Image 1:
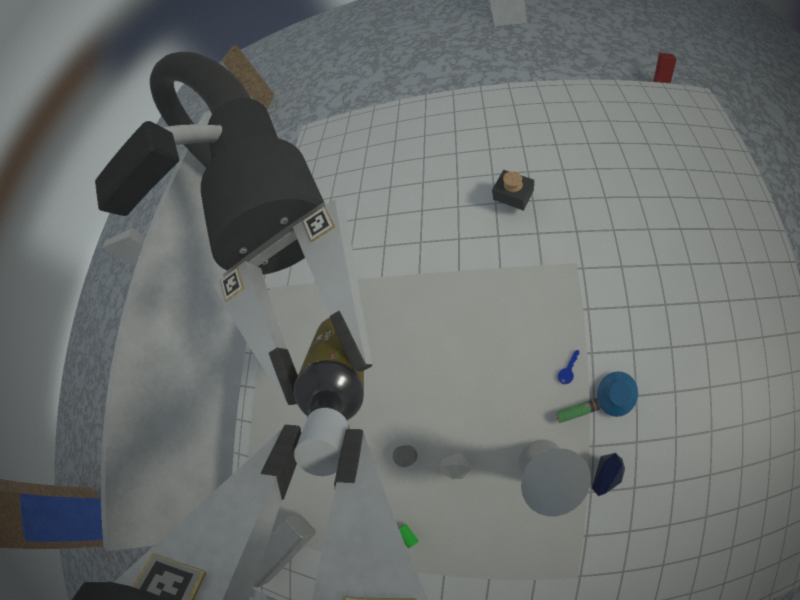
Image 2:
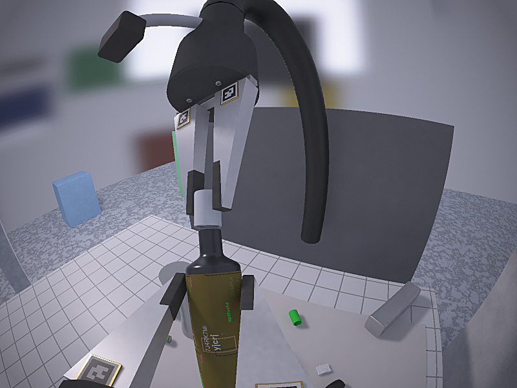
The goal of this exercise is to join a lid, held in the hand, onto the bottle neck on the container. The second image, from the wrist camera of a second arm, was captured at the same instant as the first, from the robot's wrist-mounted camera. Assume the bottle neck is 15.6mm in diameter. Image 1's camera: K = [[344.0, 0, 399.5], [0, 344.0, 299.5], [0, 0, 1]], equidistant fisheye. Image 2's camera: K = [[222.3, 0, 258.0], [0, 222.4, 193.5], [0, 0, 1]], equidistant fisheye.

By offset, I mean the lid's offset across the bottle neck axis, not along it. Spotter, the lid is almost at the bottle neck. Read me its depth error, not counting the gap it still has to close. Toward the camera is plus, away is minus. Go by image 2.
-1.6 mm
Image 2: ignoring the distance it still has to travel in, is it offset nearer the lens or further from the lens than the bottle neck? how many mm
further from the lens, 1.6 mm
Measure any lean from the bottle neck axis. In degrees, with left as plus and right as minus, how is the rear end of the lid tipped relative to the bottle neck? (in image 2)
-3°
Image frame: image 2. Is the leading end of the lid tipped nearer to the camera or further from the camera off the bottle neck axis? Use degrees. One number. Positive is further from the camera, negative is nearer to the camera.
3
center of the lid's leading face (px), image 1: (327,425)
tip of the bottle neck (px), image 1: (323,421)
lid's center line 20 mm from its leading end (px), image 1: (319,452)
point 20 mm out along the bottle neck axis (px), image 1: (319,447)
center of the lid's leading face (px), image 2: (207,226)
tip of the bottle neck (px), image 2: (209,230)
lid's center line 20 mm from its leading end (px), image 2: (207,198)
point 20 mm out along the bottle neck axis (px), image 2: (207,202)
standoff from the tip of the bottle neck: 3.0 mm
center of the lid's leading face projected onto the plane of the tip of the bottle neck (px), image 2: (208,231)
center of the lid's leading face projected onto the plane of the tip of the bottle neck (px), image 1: (327,422)
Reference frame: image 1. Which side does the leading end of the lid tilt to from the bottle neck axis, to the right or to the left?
right
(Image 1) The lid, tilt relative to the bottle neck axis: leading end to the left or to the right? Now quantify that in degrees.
right, 4 deg
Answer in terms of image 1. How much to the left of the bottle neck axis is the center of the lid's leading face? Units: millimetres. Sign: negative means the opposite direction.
-1.9
